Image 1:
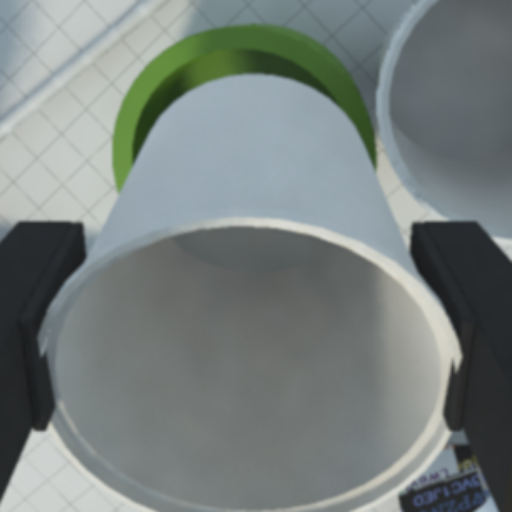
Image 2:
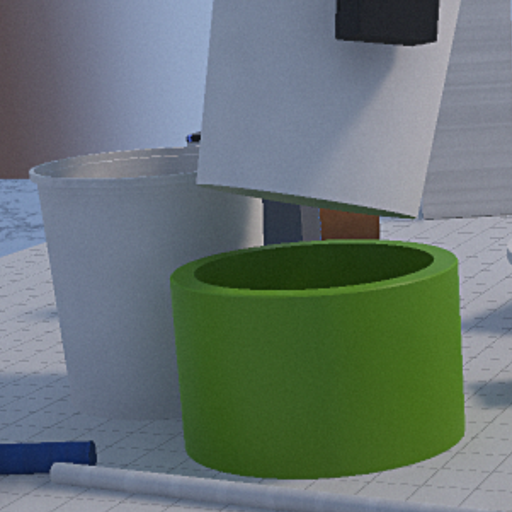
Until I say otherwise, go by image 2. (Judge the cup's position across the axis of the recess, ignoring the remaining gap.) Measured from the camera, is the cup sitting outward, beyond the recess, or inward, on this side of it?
Outward
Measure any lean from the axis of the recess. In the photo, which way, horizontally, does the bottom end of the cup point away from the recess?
Left
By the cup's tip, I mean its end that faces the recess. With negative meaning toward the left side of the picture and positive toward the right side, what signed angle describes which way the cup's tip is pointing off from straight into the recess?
-12°
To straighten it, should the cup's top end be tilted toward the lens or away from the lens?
Toward the lens, 11 degrees.
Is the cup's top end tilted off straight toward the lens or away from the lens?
Away from the lens, 11 degrees.
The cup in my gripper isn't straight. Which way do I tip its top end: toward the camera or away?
Toward the camera.
